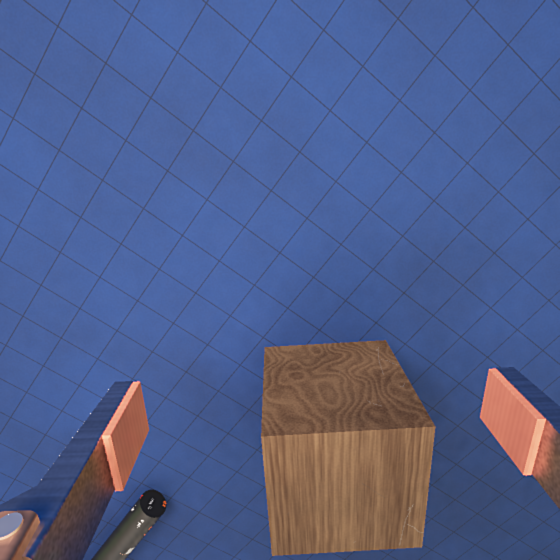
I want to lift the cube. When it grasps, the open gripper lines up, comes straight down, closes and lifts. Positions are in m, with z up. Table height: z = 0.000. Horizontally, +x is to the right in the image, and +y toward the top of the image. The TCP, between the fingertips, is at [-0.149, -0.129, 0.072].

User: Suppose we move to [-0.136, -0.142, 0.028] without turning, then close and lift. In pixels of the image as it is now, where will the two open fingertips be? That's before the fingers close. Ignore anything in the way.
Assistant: [214, 361] and [452, 353]

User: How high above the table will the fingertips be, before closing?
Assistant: 0.028 m

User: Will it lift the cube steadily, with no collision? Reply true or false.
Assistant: false
